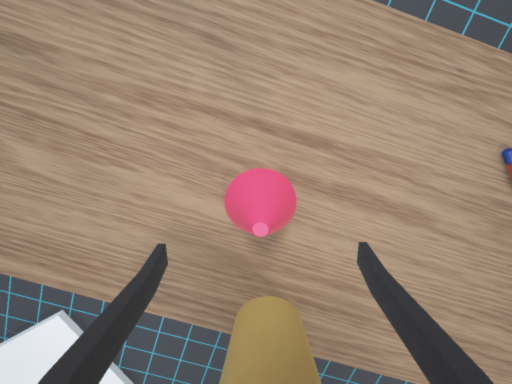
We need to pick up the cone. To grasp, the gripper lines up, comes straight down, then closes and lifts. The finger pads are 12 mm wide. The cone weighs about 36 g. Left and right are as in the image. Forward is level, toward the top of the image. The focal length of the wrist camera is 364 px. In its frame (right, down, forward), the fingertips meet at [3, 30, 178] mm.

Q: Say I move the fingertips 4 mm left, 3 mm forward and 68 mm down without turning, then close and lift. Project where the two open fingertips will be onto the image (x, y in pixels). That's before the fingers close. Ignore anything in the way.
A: [185, 195] and [326, 194]

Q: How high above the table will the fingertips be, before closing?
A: 26 mm

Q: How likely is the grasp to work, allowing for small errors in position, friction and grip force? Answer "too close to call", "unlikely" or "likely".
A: unlikely

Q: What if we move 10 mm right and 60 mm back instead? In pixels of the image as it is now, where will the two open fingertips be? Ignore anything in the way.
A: [194, 348] and [364, 347]

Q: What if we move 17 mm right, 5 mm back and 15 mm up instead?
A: [198, 280] and [402, 279]

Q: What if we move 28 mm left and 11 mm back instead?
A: [114, 272] and [299, 271]
